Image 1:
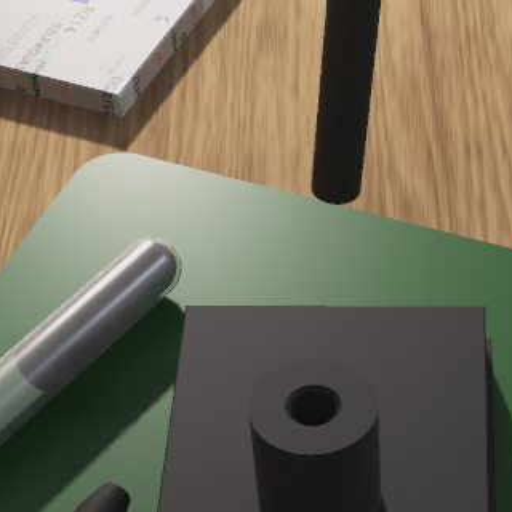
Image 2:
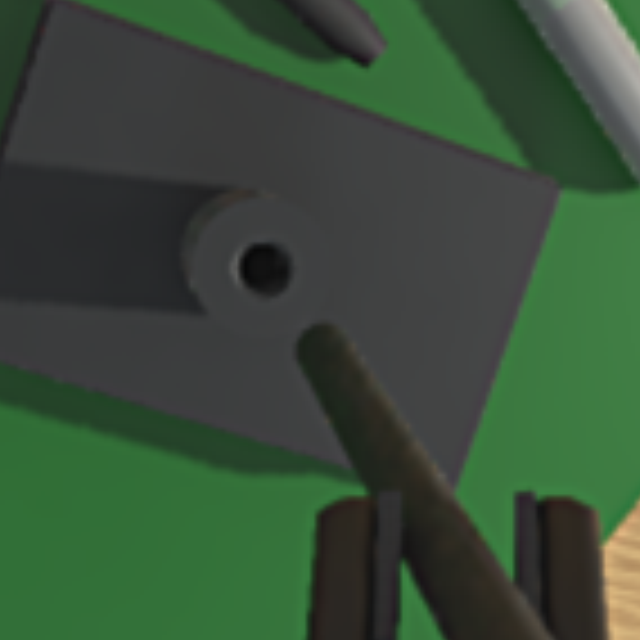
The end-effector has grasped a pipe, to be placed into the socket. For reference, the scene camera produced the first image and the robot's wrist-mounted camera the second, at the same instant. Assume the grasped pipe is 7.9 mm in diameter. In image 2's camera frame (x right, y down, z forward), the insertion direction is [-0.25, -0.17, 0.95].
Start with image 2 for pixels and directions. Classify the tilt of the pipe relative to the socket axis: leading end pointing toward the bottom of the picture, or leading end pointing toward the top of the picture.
up
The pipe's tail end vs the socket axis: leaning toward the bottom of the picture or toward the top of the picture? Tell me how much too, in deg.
down, 7 degrees
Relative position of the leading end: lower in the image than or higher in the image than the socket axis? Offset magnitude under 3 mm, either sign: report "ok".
lower
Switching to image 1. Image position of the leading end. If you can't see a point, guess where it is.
[335, 188]
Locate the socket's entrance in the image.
[313, 405]
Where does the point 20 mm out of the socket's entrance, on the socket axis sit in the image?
[307, 325]
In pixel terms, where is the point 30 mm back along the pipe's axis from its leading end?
[351, 26]
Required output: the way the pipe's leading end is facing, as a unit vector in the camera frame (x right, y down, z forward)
[-0.06, 0.69, 0.72]
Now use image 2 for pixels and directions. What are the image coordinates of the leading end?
[323, 350]
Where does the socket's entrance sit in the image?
[263, 268]
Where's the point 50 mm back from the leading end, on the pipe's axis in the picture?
[396, 472]
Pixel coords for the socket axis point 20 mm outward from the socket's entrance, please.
[278, 281]
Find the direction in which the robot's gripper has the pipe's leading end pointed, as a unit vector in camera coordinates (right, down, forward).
[-0.25, -0.29, 0.93]
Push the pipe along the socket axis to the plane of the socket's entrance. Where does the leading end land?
[281, 310]
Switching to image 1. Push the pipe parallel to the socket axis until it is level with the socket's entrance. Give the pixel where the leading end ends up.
[345, 384]
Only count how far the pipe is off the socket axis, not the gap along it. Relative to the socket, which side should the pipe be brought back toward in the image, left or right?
Left
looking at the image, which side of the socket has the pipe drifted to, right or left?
right
